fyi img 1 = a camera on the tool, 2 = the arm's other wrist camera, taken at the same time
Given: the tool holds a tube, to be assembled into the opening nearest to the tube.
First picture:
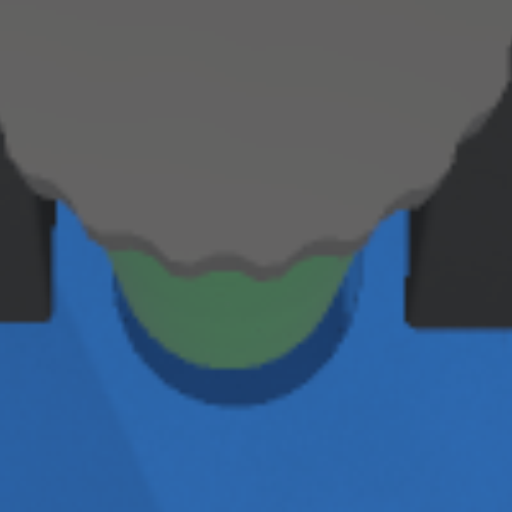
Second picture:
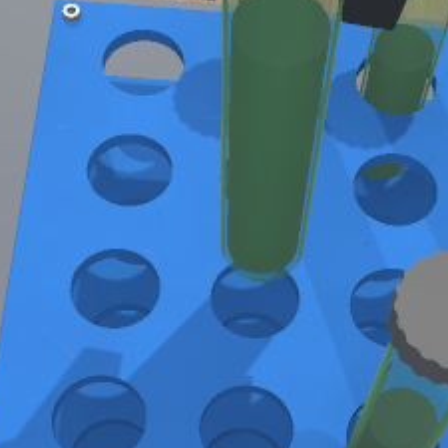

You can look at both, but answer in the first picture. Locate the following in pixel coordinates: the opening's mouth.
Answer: [236, 272]

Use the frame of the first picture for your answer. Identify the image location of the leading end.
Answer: [230, 245]

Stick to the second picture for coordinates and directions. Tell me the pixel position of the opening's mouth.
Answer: [255, 297]

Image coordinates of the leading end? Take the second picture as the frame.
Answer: [262, 246]

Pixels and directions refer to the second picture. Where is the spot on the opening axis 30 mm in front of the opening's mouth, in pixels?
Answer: [260, 234]

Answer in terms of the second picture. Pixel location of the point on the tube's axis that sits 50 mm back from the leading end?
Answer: [274, 99]

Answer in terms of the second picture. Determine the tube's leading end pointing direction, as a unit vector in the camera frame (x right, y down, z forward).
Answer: [-0.04, 0.34, 0.94]

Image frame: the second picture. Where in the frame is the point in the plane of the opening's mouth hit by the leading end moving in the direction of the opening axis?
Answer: [257, 298]

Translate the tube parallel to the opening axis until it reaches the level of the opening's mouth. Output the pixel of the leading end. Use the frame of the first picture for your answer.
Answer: [229, 272]

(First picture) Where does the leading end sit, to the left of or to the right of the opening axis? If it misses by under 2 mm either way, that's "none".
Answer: none

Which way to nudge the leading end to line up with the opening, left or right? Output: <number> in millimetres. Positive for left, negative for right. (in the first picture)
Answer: -0.6

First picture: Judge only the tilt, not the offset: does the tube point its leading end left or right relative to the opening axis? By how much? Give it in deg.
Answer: 0 degrees
